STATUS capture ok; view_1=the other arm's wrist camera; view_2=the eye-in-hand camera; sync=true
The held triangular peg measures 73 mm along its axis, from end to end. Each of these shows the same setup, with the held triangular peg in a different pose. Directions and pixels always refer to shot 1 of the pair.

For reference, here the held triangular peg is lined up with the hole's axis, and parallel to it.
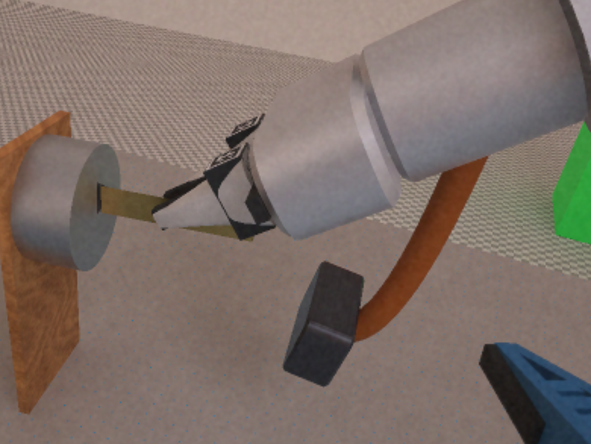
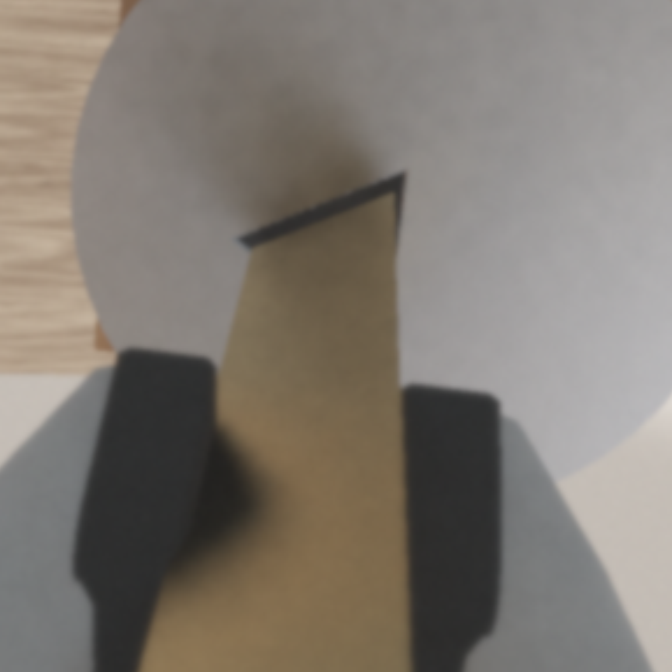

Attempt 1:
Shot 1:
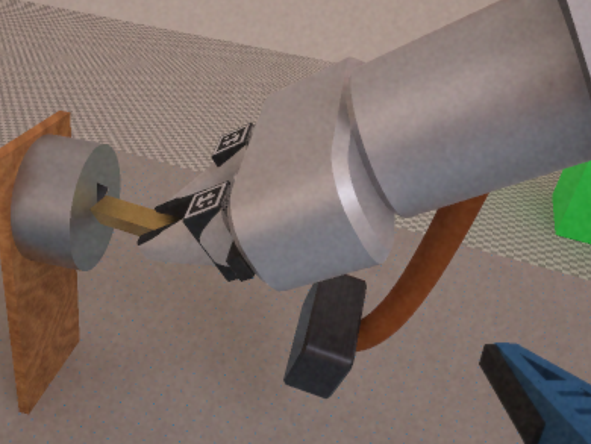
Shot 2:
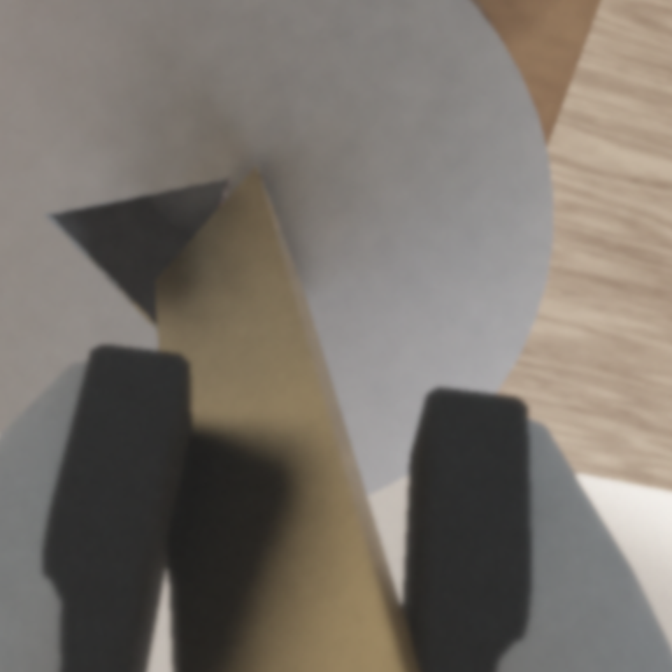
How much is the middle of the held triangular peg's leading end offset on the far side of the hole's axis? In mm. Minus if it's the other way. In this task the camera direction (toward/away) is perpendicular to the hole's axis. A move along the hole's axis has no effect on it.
-5
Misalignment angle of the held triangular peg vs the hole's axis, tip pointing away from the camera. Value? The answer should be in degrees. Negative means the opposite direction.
+10
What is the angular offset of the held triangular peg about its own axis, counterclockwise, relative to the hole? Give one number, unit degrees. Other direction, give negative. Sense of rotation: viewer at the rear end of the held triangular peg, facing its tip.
+36
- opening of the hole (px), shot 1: (101, 195)
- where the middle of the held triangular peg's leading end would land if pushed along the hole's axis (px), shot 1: (95, 208)

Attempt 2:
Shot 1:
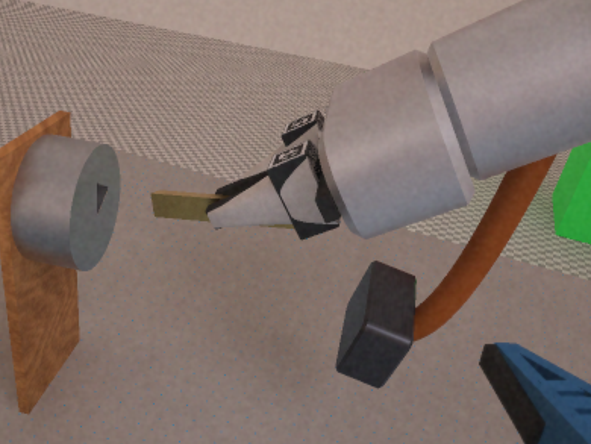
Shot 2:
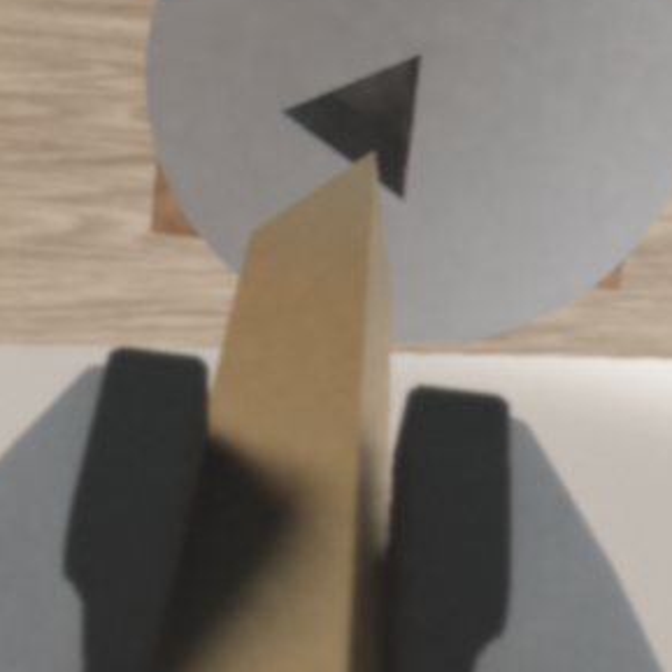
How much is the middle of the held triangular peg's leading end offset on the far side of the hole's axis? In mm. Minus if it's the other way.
+1
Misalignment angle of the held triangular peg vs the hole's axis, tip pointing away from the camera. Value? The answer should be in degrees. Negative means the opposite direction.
+3
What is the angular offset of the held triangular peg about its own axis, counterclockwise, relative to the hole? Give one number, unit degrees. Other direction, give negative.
+13
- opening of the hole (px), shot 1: (101, 195)
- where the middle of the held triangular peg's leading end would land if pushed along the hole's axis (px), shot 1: (103, 190)

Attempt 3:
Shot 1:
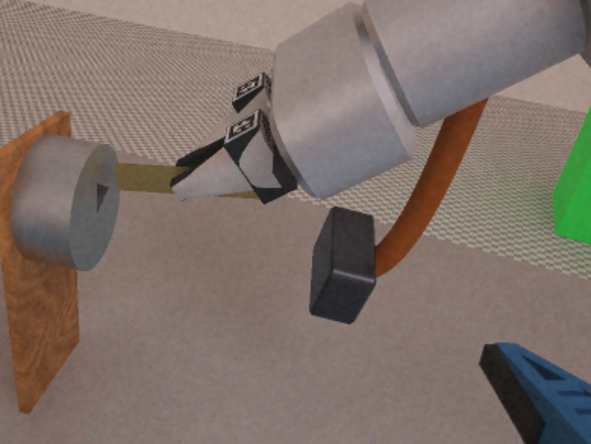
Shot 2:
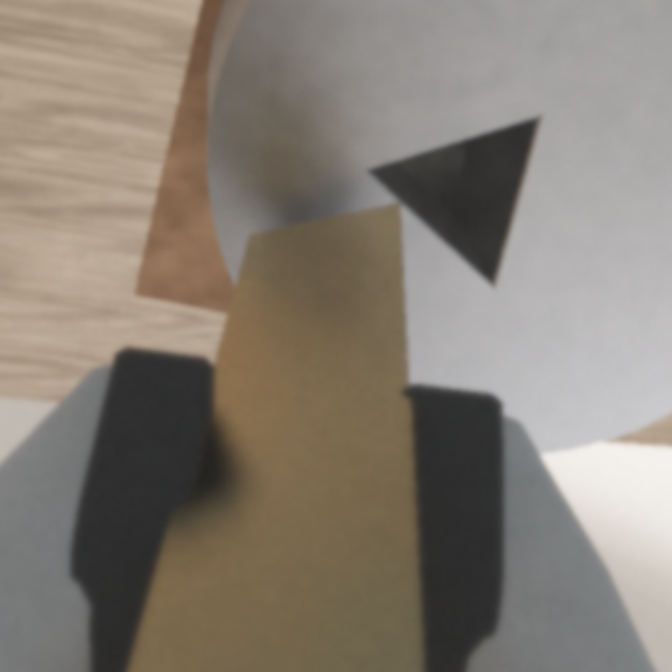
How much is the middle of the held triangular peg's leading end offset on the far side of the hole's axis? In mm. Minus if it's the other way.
+7
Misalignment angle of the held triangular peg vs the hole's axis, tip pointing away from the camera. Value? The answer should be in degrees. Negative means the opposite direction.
-5
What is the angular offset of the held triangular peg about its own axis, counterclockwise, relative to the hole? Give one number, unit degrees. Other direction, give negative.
-3
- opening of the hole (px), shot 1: (101, 195)
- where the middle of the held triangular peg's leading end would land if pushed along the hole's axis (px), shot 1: (110, 172)

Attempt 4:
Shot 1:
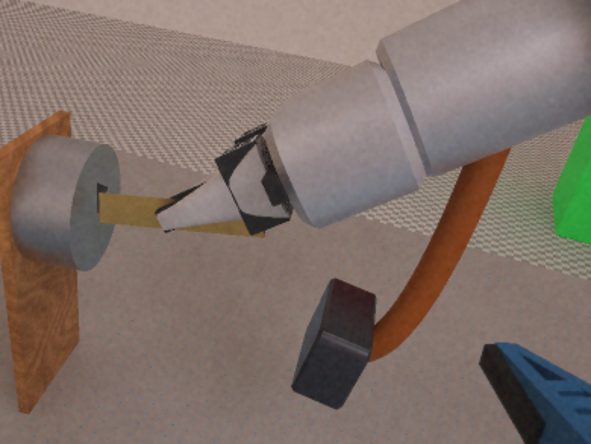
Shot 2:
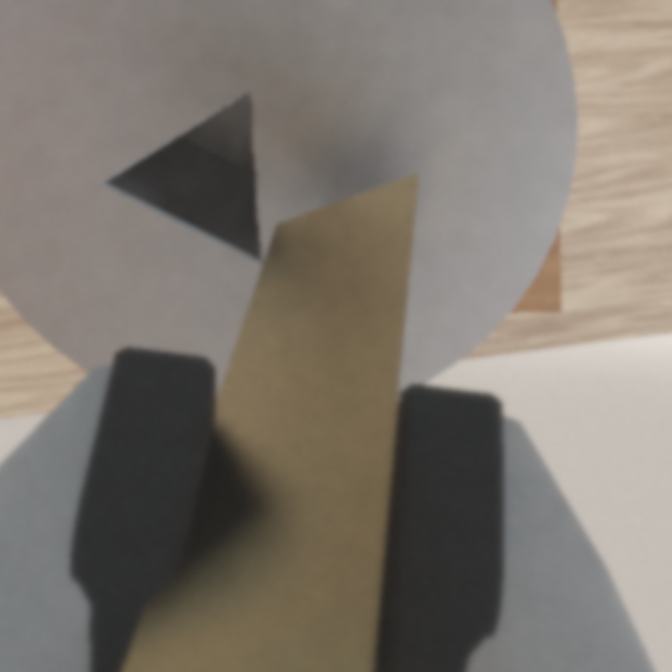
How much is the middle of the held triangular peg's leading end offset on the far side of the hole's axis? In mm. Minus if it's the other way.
-15
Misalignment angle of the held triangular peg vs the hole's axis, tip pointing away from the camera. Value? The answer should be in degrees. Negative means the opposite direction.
-2
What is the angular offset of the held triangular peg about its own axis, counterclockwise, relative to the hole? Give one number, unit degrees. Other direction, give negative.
-9
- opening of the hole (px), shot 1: (101, 195)
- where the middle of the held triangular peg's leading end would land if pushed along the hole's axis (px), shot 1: (87, 202)
